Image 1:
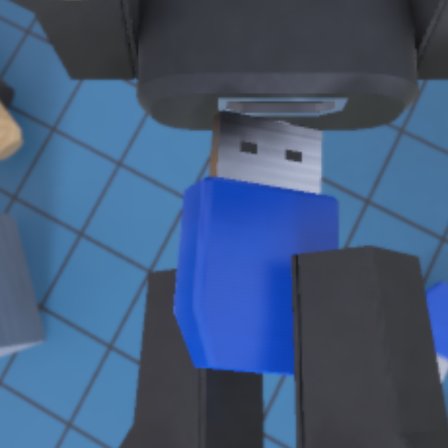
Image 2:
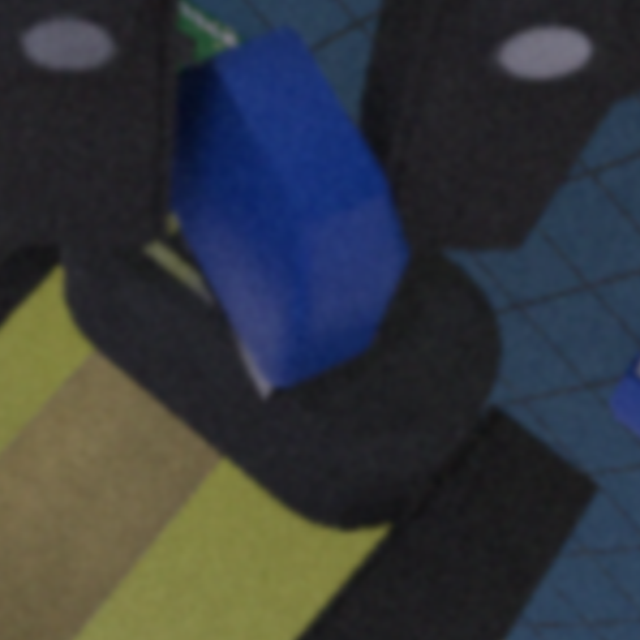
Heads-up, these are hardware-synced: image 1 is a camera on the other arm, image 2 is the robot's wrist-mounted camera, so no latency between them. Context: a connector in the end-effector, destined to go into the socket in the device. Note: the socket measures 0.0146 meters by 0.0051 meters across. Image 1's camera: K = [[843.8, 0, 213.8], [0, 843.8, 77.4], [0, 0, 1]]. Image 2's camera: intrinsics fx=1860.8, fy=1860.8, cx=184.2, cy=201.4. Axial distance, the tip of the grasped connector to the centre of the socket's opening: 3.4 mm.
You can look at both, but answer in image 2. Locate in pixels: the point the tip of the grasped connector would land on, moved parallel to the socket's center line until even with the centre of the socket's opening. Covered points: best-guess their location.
[246, 327]
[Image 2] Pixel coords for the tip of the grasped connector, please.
[248, 308]
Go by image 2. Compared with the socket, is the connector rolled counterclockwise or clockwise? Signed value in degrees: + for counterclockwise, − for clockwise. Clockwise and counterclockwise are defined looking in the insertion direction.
-22
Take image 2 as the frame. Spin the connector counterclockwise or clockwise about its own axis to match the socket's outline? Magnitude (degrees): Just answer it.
22 deg counterclockwise
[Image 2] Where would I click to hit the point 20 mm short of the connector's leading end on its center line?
[280, 193]
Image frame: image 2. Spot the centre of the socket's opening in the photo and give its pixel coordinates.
[251, 279]
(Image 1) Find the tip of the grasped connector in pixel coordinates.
[265, 123]
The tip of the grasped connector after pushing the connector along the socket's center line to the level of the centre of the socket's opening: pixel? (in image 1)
[264, 98]
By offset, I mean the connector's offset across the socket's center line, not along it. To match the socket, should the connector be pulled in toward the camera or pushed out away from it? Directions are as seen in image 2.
Pushed out
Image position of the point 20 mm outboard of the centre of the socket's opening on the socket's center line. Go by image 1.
[285, 258]
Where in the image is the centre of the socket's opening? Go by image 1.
[280, 106]
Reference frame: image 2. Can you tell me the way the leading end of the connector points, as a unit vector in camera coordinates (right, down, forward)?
[-0.07, 0.42, 0.90]
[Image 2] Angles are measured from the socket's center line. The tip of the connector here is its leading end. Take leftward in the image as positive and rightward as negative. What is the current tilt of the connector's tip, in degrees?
3°
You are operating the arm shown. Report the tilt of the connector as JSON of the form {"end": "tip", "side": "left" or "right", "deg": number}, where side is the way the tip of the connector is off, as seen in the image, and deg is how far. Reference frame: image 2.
{"end": "tip", "side": "left", "deg": 3}
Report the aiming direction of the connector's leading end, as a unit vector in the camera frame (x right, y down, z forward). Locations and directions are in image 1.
[0.07, -0.93, 0.36]
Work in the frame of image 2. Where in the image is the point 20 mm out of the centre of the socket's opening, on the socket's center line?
[268, 149]
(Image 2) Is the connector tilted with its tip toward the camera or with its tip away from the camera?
It's tilted 3° with its tip away from the camera.
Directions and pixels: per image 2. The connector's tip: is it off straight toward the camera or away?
Away, by 3°.
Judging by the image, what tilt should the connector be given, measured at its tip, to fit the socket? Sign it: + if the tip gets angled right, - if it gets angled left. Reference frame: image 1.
-4°
